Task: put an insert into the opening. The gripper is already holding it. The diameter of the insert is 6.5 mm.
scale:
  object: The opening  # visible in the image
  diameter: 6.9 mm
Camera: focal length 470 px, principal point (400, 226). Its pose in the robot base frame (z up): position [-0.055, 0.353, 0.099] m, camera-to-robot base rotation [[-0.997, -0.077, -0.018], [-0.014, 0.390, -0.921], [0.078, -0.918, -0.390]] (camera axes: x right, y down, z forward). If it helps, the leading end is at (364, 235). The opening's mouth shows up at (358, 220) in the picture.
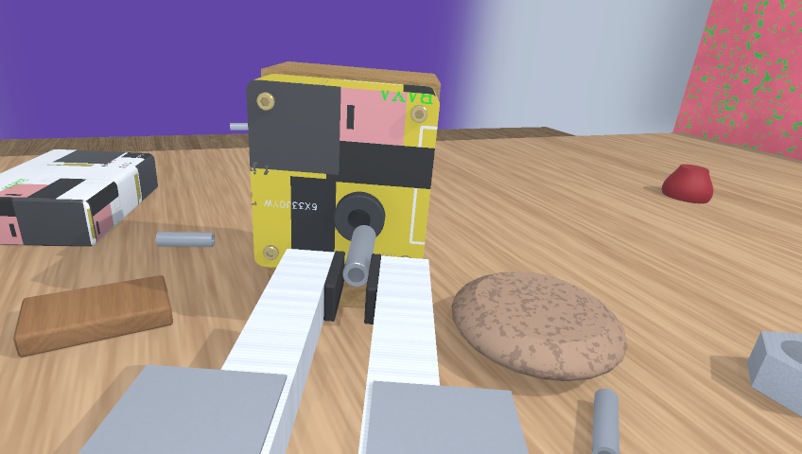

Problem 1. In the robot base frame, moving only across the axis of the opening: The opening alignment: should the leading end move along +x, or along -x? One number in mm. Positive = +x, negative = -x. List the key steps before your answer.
Move right ≈ -2.6 mm, along [-0.99, 0.00, -0.16]
Move to the far side ≈ -1.1 mm, along [0.16, 0.00, -0.99]
x: -2.6 × -0.99 + -1.1 × 0.16 = 2.4 mm
Final answer: 2.4
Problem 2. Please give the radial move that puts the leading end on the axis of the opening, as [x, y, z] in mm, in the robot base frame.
[2.3, 0.0, 1.5]
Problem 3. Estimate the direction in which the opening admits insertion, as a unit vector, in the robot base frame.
[0.00, -1.00, 0.00]
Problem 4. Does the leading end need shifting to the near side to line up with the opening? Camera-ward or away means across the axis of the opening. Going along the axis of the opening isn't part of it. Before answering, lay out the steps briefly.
Leading end at (364, 235), opening at (358, 220)
Gap along the axis ≈ 7.6 mm
Pushed straight in, it lands at (366, 225)
Its miss has a component of 3.5 px to the far side
Scale that way ≈ 3.08 px/mm
Offset = 3.5 / 3.08 = 1.1 mm
Final answer: yes
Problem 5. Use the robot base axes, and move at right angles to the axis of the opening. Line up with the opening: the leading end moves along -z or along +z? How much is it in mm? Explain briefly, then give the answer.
Move right ≈ -2.6 mm, along [-0.99, 0.00, -0.16]
Move to the far side ≈ -1.1 mm, along [0.16, 0.00, -0.99]
z: -2.6 × -0.16 + -1.1 × -0.99 = 1.5 mm
Final answer: +z, 1.5 mm
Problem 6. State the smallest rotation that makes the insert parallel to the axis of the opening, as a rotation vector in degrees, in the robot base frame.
[0, 0, 0]
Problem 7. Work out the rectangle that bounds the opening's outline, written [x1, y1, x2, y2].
[347, 209, 370, 230]
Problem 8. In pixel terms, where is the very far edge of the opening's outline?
(356, 230)
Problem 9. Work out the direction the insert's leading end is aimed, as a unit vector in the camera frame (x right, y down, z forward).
[0.01, -0.39, 0.92]
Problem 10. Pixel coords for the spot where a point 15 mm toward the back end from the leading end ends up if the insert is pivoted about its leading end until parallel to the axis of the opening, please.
(359, 259)
